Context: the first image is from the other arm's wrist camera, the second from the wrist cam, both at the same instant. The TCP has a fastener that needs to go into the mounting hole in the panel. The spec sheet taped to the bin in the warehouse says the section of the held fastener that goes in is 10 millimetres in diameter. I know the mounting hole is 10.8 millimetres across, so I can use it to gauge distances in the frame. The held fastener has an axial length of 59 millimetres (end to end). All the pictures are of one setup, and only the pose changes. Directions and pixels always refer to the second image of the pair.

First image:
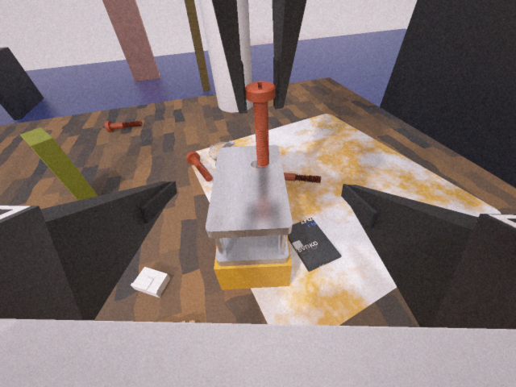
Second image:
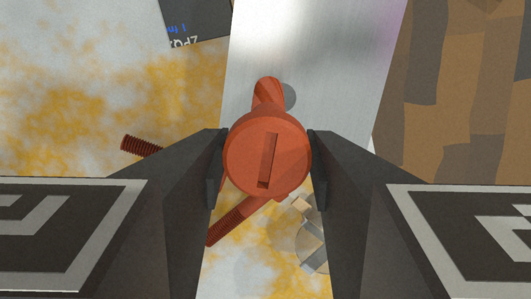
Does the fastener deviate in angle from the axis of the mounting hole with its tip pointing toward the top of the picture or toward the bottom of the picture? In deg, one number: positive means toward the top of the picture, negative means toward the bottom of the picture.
1

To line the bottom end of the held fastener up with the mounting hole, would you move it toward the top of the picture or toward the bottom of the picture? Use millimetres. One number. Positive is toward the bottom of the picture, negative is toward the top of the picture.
3
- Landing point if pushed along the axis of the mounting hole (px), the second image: (268, 88)

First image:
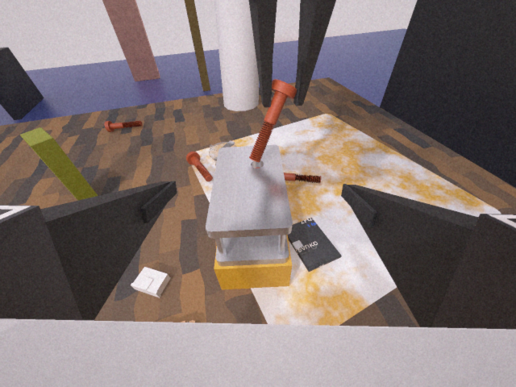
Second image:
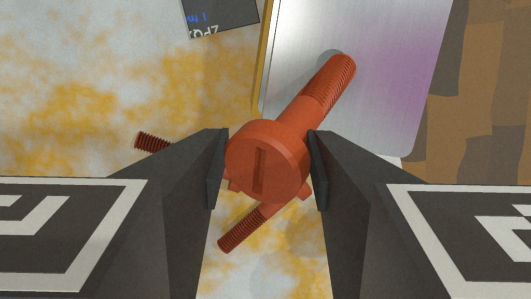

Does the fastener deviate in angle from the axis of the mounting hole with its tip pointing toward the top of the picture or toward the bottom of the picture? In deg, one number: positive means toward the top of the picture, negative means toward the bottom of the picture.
16

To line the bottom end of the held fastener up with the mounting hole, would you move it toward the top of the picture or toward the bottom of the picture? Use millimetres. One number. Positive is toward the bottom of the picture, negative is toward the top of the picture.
0
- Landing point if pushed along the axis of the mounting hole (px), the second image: (338, 65)

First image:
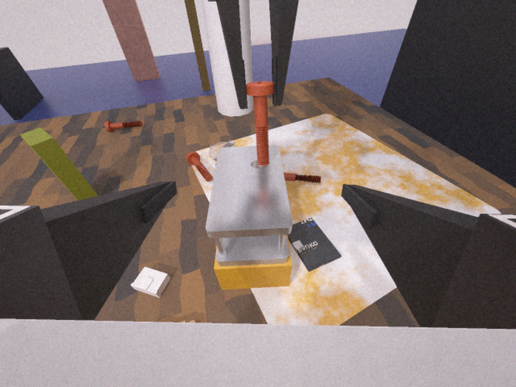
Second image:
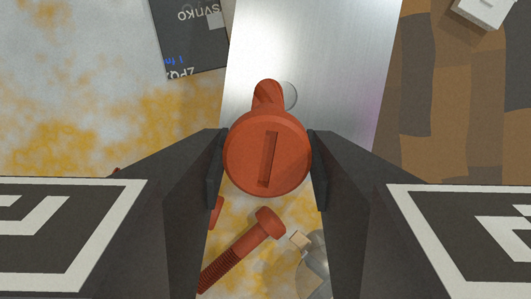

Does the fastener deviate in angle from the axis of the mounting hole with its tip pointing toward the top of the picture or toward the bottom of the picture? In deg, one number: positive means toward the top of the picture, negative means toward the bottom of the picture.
12

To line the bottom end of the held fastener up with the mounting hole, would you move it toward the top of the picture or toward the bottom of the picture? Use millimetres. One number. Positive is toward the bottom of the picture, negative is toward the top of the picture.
2
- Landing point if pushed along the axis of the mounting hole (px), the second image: (268, 91)
